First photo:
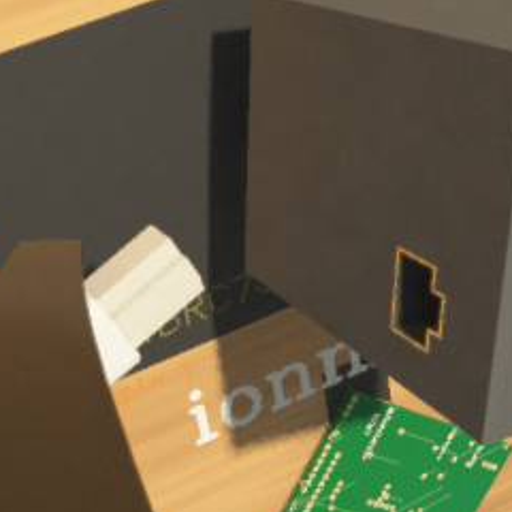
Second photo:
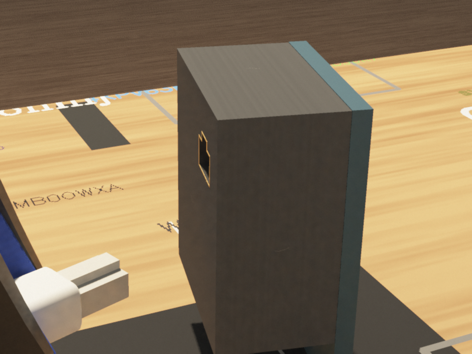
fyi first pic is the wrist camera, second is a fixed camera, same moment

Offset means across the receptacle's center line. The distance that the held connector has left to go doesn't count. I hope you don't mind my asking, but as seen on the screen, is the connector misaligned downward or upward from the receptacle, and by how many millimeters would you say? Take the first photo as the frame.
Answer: Upward, 13 mm

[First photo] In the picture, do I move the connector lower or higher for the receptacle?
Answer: Move it lower in the picture.

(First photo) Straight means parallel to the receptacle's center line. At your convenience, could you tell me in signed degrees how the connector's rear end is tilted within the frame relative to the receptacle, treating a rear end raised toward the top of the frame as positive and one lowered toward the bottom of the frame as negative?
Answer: -29°

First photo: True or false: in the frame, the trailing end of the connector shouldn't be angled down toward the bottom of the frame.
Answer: True

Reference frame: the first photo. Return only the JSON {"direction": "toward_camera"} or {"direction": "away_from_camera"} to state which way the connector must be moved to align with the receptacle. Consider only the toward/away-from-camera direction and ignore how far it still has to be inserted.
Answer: {"direction": "toward_camera"}

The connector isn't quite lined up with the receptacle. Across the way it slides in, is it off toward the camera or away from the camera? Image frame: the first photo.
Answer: away

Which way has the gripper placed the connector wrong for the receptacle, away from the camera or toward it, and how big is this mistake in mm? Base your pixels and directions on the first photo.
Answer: Away from the camera, 25 mm.

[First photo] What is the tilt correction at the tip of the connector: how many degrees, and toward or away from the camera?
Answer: 15° away from the camera
